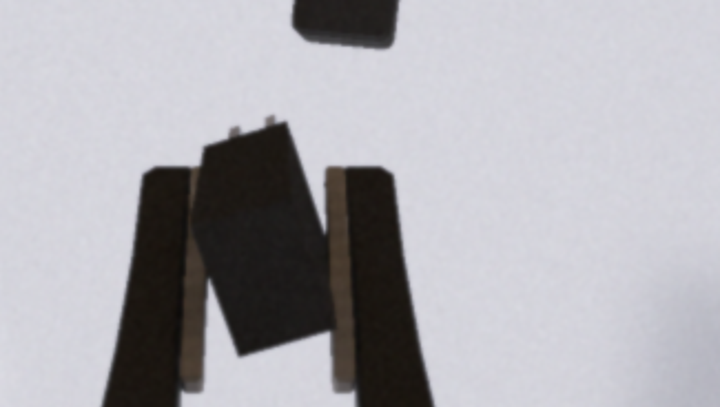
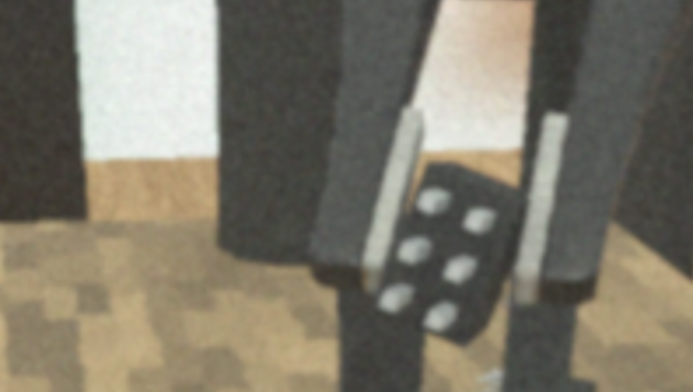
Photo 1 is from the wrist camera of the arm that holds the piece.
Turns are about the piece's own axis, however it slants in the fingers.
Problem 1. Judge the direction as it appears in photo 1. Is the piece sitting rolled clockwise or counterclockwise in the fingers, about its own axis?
Counterclockwise

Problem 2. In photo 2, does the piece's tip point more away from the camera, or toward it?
Toward
